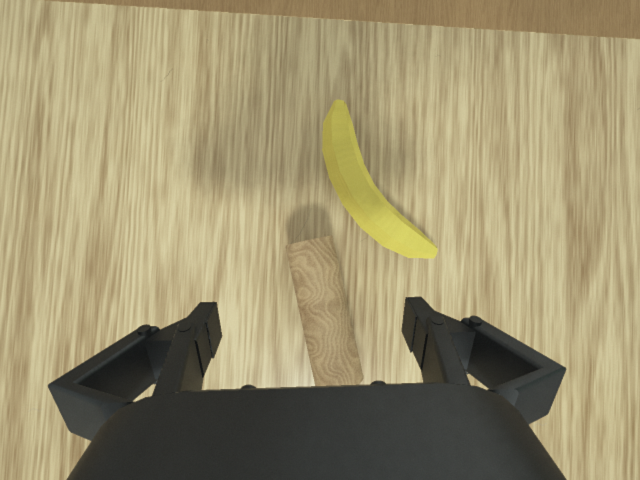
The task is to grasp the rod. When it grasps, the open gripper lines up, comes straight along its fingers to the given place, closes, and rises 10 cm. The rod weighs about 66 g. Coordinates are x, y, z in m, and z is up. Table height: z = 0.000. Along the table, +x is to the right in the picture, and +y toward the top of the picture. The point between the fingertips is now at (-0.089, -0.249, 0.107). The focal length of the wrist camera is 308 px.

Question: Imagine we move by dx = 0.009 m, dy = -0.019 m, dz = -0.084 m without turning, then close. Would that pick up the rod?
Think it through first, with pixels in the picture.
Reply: Open fingertips: (266, 319) and (381, 316)
Their height above the table: 0.023 m
Way in: clear.
The fingers overlap it by 0.019 m from their tips.
Width at the pads: 0.037 m
Once gripped, the pads press on it about 15° from head-on.
Weight: about 66 g
Center of mass: (324, 310)
The pads can hold that.
Answer: Yes

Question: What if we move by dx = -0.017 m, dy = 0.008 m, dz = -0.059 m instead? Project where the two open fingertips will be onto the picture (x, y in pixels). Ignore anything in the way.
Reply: (220, 286) and (350, 283)

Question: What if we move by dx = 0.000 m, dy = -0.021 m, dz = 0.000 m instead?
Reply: (218, 366) and (402, 360)

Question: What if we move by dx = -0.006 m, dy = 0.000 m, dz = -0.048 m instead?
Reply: (233, 301) and (370, 298)

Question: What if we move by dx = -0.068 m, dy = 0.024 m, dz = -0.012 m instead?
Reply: (88, 264) and (260, 260)
